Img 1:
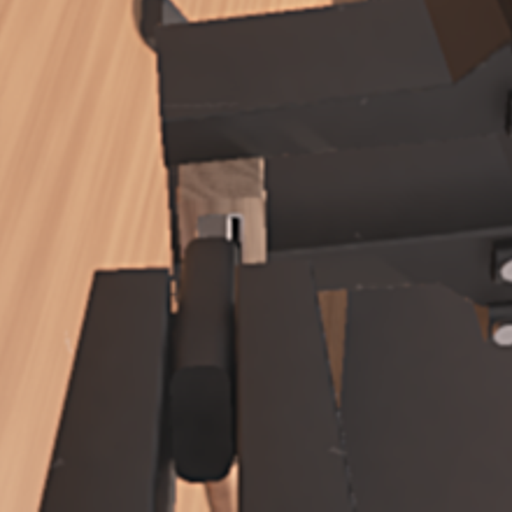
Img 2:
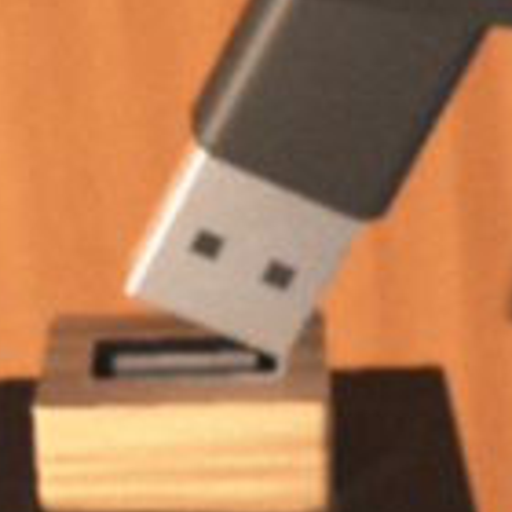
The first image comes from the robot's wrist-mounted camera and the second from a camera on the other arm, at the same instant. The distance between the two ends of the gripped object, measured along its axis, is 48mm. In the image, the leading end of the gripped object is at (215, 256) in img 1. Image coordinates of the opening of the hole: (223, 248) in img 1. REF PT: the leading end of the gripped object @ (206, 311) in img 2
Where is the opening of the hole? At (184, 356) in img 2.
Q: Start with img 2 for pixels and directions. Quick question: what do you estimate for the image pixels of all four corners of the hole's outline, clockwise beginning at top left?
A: (94, 339), (277, 333), (278, 375), (88, 380)
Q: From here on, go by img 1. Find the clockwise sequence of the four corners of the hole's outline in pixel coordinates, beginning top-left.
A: (203, 217), (240, 215), (243, 278), (207, 280)
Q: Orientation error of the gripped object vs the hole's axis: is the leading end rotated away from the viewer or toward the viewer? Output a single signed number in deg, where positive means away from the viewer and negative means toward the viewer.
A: 27.5
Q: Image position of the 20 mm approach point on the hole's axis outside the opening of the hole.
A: (223, 367)
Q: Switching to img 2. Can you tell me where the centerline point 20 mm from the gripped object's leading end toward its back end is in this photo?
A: (338, 68)
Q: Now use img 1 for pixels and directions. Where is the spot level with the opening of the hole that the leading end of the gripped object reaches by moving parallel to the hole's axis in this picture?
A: (215, 240)
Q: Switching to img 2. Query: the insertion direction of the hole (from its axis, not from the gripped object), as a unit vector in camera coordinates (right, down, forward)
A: [0.02, 0.95, 0.30]
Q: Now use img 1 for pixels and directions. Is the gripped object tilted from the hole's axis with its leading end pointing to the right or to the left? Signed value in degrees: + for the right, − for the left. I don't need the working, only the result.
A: 1.4
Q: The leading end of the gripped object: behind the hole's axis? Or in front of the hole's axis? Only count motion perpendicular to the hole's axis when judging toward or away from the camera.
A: In front
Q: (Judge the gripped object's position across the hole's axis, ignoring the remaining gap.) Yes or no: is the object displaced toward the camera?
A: Yes
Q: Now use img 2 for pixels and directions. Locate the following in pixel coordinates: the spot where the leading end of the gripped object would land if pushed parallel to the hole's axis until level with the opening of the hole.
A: (208, 347)
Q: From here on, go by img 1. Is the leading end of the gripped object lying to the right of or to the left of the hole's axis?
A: Left
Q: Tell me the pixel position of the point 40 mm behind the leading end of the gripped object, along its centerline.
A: (204, 389)
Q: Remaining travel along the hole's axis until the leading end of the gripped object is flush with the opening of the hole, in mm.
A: 2.8 mm
